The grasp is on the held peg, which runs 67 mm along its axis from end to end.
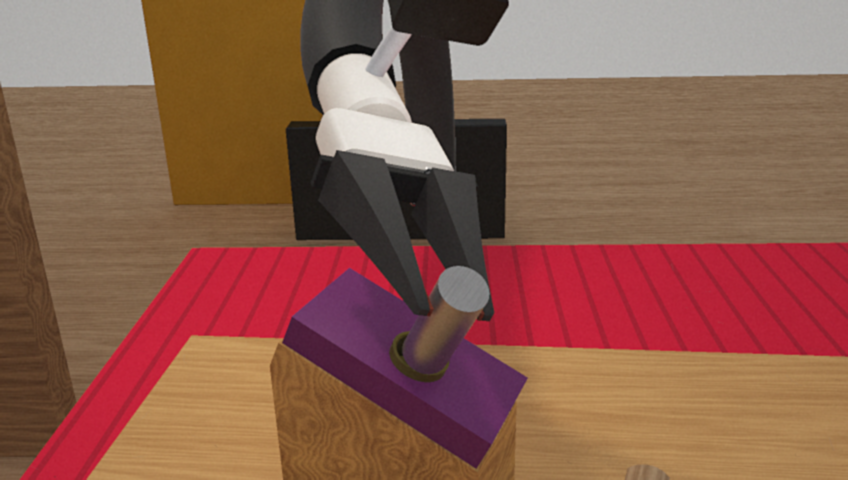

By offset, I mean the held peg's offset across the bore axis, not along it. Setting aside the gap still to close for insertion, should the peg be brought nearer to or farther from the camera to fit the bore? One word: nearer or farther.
farther
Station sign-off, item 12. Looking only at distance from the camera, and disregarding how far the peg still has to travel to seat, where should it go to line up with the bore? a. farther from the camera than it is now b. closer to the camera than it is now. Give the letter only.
a
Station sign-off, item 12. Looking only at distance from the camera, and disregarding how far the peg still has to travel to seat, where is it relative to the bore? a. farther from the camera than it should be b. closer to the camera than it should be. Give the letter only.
b
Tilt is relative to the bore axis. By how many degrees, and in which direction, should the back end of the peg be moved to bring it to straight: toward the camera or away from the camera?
19°, away from the camera
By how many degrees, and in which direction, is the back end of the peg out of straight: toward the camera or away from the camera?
19°, toward the camera
